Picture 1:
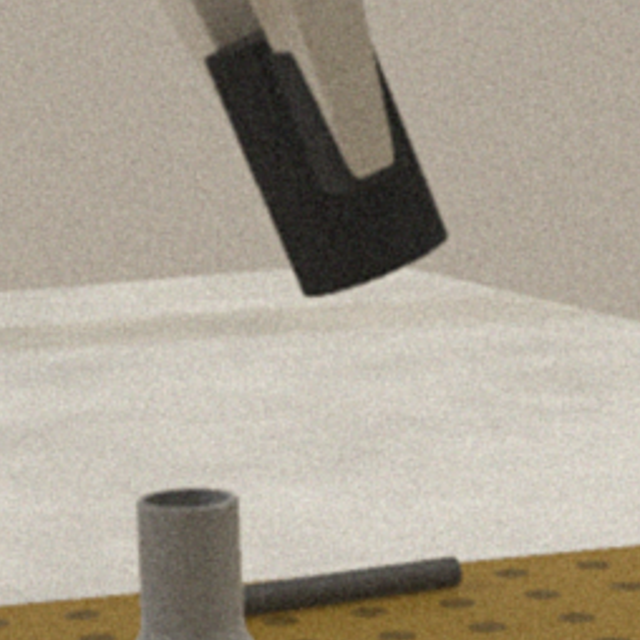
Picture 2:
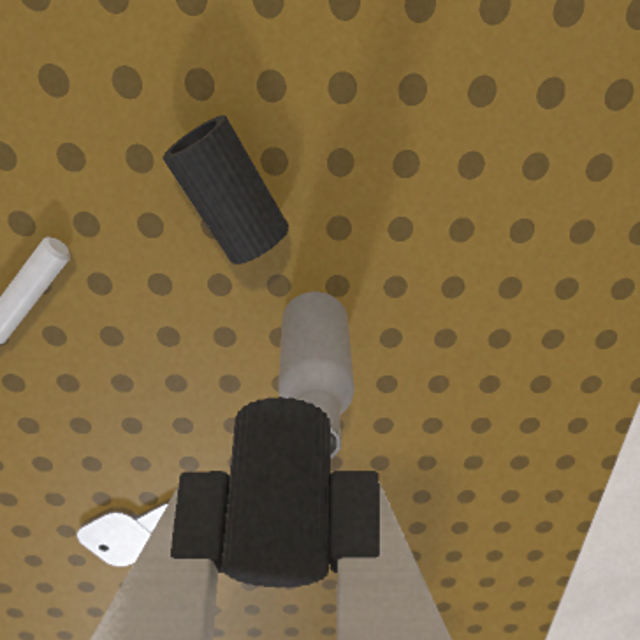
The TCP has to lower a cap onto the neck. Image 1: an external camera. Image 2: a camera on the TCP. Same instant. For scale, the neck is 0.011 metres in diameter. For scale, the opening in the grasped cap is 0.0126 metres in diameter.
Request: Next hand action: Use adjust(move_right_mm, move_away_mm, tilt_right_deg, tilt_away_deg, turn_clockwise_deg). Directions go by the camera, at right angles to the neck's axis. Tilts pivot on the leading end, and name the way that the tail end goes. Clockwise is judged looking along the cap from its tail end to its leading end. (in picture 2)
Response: adjust(6.9, 23.1, 1, -21, 0)
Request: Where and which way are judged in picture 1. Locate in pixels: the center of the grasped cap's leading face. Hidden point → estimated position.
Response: (375, 264)
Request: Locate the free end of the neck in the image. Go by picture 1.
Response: (187, 498)
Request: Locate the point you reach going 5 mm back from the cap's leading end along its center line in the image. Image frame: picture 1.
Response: (358, 222)
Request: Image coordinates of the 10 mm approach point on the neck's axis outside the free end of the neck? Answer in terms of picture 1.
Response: (183, 405)
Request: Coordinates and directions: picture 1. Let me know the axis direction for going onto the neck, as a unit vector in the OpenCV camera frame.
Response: [0.03, 0.98, 0.20]
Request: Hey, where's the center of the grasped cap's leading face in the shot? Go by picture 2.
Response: (283, 423)
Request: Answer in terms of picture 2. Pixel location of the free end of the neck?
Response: (317, 443)
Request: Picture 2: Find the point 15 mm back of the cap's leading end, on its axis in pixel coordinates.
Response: (279, 499)
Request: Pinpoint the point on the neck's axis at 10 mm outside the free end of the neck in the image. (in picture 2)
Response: (317, 473)
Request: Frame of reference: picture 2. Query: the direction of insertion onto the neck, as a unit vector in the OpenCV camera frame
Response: [-0.04, -0.67, 0.74]
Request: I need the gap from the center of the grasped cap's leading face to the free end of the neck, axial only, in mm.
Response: 22.7
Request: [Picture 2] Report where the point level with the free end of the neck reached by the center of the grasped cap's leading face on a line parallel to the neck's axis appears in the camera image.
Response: (286, 355)
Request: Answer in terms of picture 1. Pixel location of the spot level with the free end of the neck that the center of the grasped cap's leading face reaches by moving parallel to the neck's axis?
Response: (380, 468)
